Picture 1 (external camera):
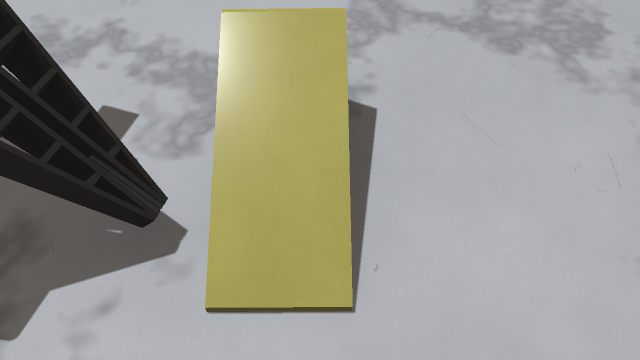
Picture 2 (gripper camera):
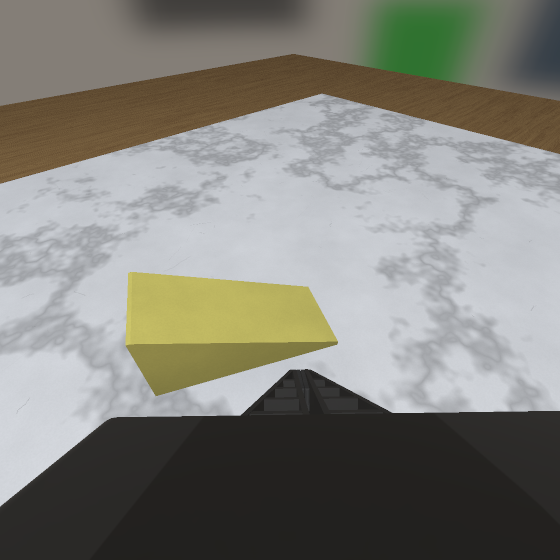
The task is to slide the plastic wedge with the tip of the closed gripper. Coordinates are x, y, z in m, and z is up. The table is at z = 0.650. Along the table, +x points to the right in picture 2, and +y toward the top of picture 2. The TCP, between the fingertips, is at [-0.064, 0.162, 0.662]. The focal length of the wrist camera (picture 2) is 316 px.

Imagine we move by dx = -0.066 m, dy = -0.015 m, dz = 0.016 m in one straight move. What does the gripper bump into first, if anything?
Nothing
